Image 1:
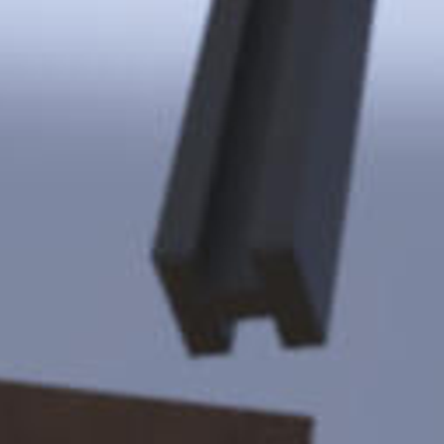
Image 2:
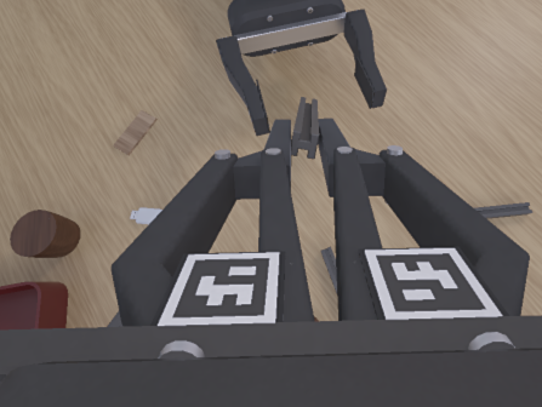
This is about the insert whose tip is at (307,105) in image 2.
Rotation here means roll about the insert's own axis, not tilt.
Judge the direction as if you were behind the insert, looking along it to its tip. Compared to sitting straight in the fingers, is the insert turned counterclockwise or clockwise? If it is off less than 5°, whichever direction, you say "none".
clockwise
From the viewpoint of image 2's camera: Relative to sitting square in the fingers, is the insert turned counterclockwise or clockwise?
clockwise
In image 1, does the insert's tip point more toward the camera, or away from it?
toward
